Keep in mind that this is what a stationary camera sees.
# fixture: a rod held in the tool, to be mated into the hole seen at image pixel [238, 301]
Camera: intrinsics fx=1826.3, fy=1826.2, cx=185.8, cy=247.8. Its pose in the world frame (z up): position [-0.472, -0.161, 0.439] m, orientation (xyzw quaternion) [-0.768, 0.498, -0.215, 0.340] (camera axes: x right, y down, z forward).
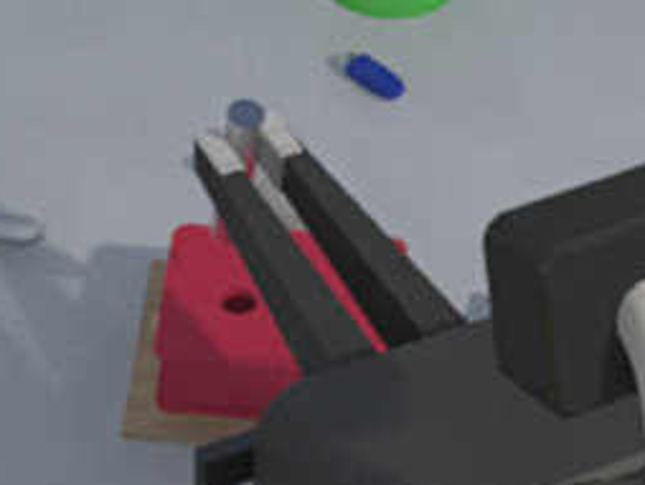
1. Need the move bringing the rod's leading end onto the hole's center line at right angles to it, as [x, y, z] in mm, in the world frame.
[-5.8, -6.7, 0.0]
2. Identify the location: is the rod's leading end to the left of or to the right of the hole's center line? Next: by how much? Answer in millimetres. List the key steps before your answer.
Tip at [226, 241], hole at [238, 301]
Gap along the axis ≈ 18.6 mm
Pushed straight in, it lands at [226, 283]
Its miss has a component of 12.1 px to the left
Scale that way ≈ 3.1 px/mm
Offset = 12.1 / 3.1 = 3.9 mm
Final answer: 3.9 mm left
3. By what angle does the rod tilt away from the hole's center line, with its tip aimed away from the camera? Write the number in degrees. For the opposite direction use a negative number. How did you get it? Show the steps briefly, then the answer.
If it were straight, the rod would be seen about 48° from end-on
It's seen about 37° from end-on
Its upper end leans 48 - 37 = 11° nearer to the camera, so its tip points further from the camera
Final answer: 11
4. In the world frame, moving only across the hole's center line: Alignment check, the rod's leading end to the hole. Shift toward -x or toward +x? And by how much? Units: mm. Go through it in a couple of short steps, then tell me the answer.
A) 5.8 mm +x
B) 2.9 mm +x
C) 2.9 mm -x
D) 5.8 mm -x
Move to the right ≈ 3.9 mm, along [0.39, -0.92, 0.00]
Move further from the camera ≈ -8.0 mm, along [0.92, 0.39, 0.00]
x: 3.9 × 0.39 + -8.0 × 0.92 = -5.8 mm
Final answer: D
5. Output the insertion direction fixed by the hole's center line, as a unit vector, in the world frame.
[0.00, 0.00, -1.00]
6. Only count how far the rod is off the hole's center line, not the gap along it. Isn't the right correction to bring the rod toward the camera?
Yes
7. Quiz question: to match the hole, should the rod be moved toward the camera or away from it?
Toward it
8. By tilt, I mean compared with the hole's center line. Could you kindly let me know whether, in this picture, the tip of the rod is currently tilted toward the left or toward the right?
The tip is tilted toward the left.
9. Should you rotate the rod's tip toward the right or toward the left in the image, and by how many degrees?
Toward the right, 5°
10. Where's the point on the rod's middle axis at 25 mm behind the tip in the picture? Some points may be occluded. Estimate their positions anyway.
[234, 193]
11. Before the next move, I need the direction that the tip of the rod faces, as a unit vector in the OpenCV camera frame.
[-0.07, 0.59, 0.80]
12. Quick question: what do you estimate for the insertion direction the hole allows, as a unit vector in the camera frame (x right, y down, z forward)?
[0.01, 0.74, 0.68]
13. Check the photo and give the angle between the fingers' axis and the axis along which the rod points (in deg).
79
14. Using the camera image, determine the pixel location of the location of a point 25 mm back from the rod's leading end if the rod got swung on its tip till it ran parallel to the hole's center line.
[227, 181]
